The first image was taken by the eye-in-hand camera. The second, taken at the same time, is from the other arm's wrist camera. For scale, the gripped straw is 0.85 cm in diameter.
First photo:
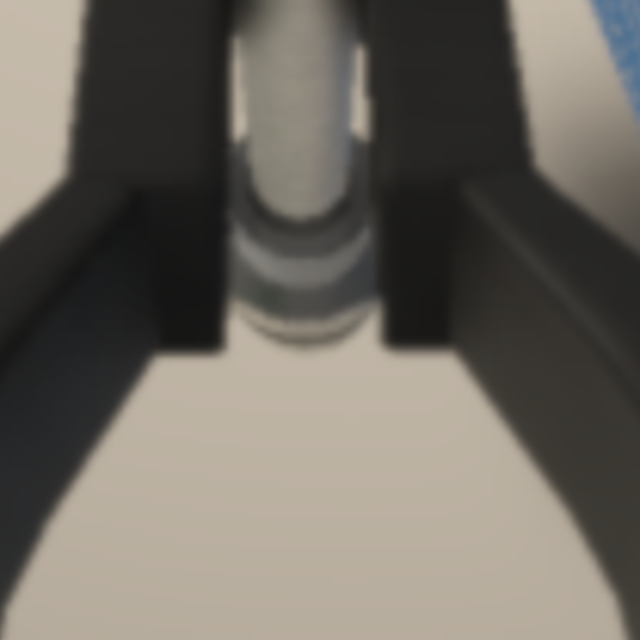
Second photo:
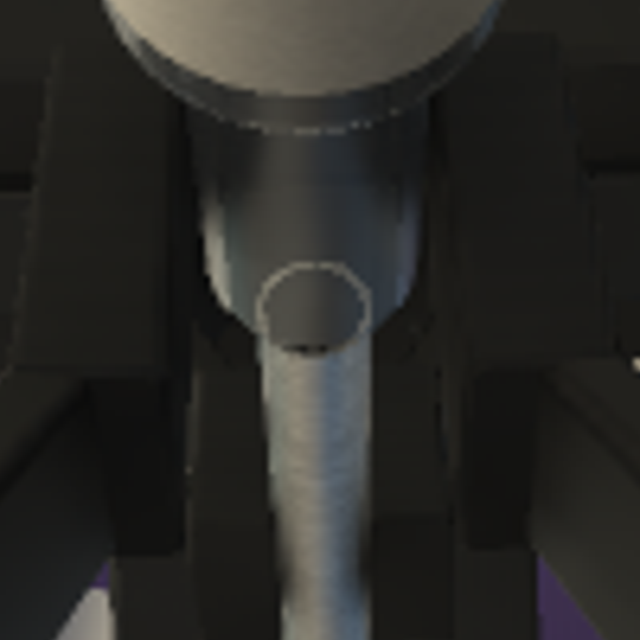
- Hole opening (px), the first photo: (300, 183)
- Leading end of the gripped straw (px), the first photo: (300, 171)
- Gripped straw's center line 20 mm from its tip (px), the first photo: (298, 113)
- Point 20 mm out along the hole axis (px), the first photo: (299, 153)
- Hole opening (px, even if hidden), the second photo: (312, 254)
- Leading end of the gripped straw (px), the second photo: (313, 309)
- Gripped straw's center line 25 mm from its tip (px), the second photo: (318, 449)
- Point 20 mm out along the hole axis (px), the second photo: (315, 360)
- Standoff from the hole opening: 10.1 mm
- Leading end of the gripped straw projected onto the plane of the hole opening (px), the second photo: (312, 252)
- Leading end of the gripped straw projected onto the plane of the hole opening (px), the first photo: (300, 186)
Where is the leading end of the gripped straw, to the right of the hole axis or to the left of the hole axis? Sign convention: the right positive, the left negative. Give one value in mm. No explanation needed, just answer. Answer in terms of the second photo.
0.0
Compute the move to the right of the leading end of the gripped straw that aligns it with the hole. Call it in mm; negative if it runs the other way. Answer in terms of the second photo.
0.0
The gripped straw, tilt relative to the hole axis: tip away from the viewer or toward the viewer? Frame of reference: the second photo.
Away
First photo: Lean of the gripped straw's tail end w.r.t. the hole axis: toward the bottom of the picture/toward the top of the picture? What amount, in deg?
6 deg up
